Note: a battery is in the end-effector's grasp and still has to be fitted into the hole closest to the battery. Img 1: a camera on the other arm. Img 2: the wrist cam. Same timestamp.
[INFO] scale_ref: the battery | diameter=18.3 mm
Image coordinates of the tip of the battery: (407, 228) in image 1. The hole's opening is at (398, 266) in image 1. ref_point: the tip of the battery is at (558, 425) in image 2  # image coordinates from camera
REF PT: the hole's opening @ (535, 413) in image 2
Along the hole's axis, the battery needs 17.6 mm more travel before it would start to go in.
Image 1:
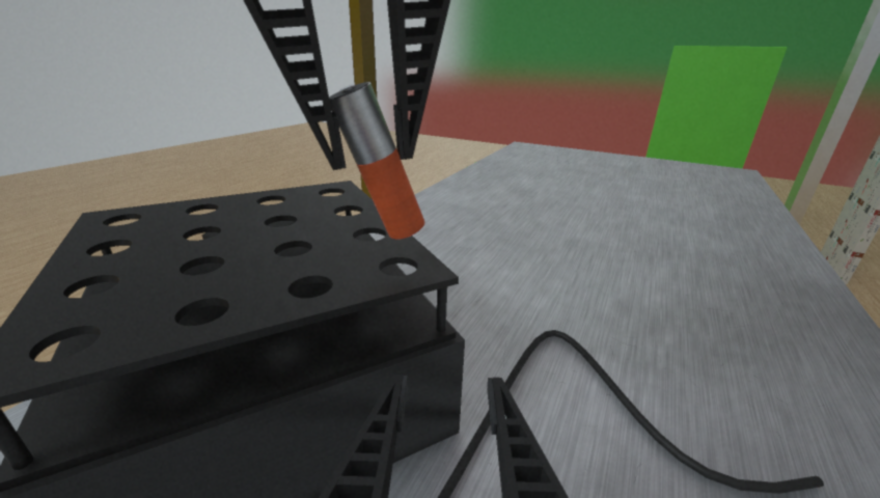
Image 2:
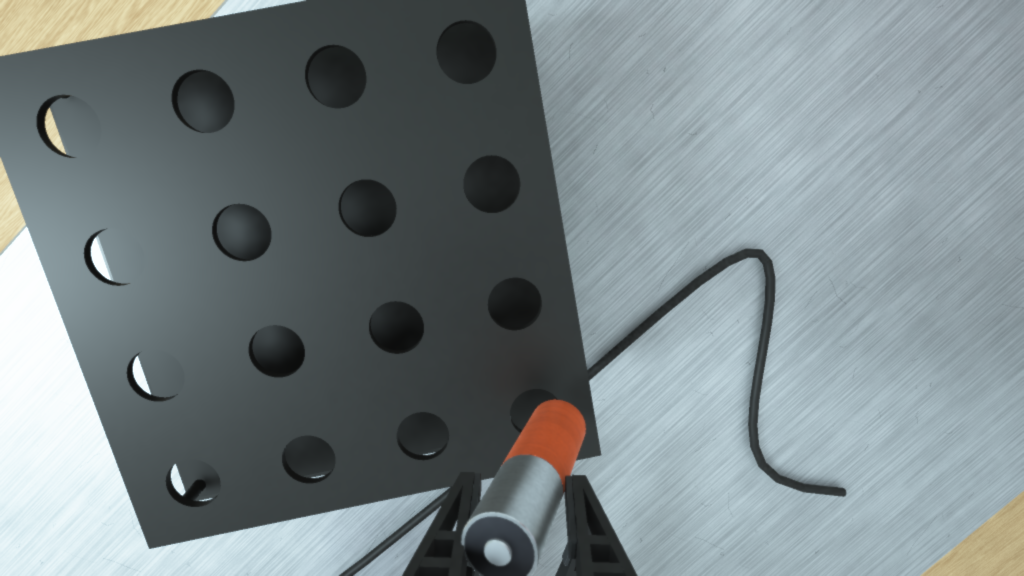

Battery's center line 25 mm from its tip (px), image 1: (387, 181)
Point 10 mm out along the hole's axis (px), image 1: (397, 247)
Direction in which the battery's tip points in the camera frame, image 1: [0.31, 0.80, 0.52]
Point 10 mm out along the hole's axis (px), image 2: (539, 425)
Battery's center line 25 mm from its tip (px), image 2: (540, 462)
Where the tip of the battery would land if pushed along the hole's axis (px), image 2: (551, 403)
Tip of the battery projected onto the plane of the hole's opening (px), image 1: (407, 261)
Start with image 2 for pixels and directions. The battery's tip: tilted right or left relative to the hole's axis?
Right
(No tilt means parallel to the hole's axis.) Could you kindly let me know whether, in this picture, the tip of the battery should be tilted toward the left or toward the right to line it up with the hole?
The tip should be tilted toward the left.
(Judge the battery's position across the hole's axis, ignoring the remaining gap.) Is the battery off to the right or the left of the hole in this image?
The right
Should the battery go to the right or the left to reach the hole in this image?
The left
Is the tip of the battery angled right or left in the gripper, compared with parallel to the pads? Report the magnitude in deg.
15 degrees right
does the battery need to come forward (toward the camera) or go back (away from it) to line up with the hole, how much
back, 2.0 mm
